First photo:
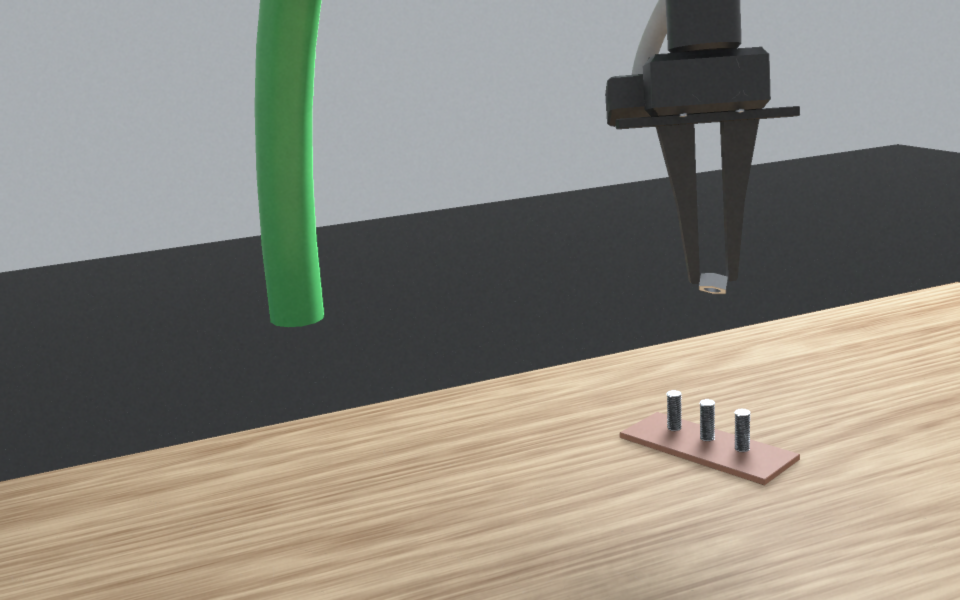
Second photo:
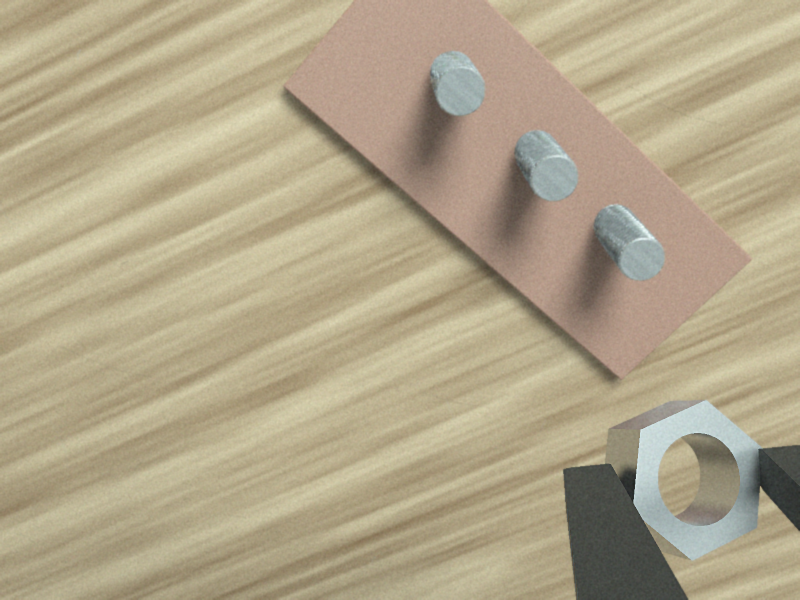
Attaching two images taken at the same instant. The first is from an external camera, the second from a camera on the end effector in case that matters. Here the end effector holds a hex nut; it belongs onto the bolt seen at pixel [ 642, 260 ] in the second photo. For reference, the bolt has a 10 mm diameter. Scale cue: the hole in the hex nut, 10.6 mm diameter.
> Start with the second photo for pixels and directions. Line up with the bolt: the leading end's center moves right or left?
right
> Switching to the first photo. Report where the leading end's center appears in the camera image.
[712, 290]
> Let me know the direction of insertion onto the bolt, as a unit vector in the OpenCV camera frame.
[0.07, 0.95, 0.29]
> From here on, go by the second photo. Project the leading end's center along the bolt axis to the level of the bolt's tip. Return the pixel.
[550, 258]
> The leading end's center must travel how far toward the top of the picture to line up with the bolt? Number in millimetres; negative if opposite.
0
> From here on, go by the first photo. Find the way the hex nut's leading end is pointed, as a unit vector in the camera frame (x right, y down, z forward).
[-0.19, 0.97, -0.18]
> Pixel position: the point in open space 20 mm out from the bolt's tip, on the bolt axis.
[743, 383]
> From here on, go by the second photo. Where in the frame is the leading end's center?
[662, 474]
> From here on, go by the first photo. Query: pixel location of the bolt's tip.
[742, 412]
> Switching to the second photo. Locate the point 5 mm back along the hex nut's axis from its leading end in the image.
[683, 477]
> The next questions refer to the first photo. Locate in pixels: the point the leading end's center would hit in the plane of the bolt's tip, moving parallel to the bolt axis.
[711, 412]
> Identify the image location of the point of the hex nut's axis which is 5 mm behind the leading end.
[713, 282]
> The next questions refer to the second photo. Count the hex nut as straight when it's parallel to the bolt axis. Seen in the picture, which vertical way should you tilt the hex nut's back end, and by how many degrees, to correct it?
Down, 28°
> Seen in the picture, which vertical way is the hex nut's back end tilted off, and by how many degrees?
Up, 28°
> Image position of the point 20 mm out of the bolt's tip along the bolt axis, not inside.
[670, 294]
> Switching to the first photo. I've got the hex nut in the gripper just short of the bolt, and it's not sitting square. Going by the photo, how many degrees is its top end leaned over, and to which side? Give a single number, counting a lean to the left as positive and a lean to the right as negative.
-8°
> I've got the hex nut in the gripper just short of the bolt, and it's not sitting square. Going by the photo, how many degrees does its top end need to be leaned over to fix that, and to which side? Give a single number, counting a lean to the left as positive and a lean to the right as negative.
8°
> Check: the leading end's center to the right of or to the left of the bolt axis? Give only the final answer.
left
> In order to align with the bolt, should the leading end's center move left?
no
